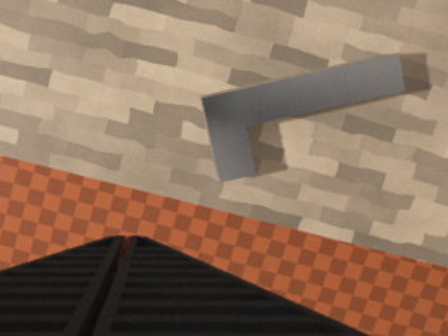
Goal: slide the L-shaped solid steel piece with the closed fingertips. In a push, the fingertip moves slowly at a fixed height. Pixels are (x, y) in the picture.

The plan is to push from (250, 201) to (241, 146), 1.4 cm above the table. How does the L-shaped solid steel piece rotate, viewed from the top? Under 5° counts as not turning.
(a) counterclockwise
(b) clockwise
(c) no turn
b

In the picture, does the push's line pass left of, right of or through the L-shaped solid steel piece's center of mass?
Left of it

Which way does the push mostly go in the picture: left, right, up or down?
up
